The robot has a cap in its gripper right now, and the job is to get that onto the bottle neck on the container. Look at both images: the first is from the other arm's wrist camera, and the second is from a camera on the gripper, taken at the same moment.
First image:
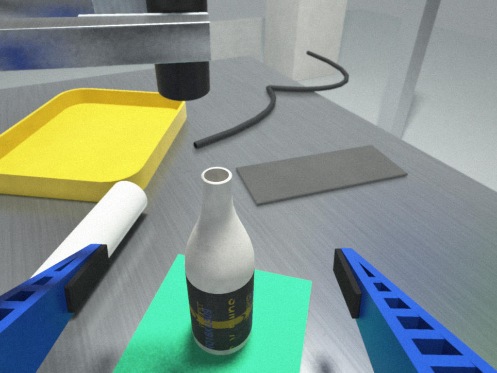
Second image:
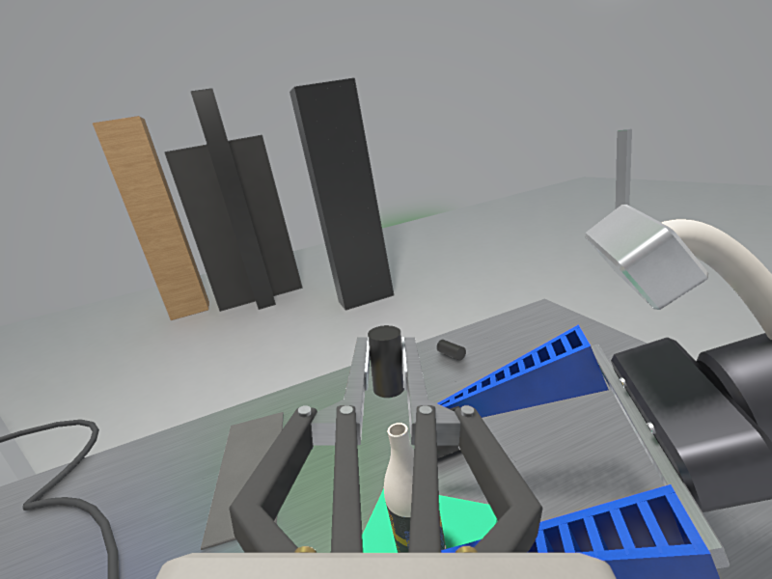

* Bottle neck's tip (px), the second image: (397, 429)
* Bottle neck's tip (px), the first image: (216, 175)
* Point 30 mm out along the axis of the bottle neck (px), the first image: (213, 95)
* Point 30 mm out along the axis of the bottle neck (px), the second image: (388, 383)
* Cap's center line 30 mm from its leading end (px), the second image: (384, 335)

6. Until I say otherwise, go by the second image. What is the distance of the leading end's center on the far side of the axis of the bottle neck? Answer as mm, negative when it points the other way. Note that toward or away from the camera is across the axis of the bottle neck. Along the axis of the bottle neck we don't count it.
-9

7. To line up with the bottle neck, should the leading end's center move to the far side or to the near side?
Far side

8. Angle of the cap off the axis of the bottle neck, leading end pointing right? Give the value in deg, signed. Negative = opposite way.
-6
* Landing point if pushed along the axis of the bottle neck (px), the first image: (191, 177)
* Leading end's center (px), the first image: (184, 89)
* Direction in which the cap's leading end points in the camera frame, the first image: [-0.04, 0.75, 0.66]
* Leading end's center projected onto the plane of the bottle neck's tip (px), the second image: (399, 440)
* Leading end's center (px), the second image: (388, 388)
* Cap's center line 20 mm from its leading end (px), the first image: (178, 20)
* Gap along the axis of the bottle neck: 33 mm
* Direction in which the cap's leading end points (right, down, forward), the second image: [0.07, 0.93, 0.35]
